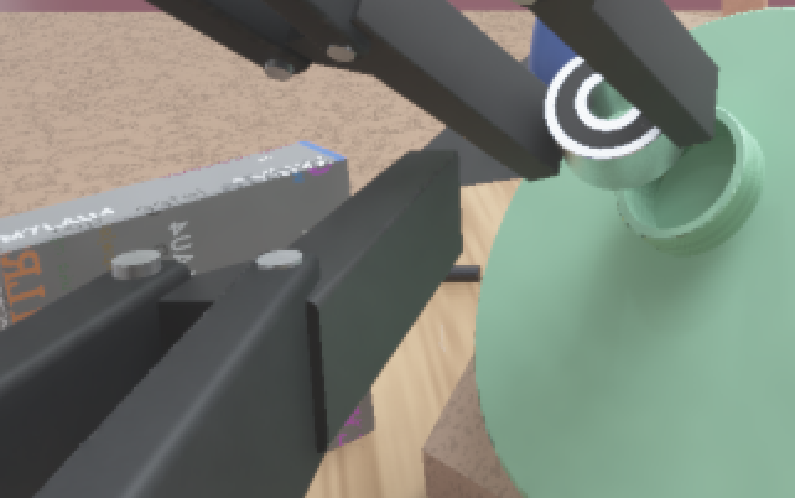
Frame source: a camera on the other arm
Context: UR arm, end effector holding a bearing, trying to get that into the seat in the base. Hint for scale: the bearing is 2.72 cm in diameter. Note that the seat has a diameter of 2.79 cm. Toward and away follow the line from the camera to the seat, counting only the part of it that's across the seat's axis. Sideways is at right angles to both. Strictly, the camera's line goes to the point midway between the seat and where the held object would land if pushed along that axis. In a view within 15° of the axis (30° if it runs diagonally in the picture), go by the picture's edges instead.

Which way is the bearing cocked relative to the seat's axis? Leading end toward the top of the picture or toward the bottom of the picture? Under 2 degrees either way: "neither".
down
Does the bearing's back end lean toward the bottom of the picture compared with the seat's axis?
no
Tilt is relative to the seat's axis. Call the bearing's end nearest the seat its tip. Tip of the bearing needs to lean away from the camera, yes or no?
No
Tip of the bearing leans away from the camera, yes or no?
Yes
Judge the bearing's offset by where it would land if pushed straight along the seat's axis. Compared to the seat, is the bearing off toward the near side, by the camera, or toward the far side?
Toward the far side, 3.3 mm.
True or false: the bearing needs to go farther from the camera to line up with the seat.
False
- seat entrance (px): (678, 169)
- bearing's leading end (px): (624, 131)
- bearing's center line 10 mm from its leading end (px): (614, 105)
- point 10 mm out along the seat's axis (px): (654, 147)
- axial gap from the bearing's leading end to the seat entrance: 16.3 mm
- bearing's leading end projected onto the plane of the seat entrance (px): (665, 167)
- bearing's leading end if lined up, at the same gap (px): (638, 133)
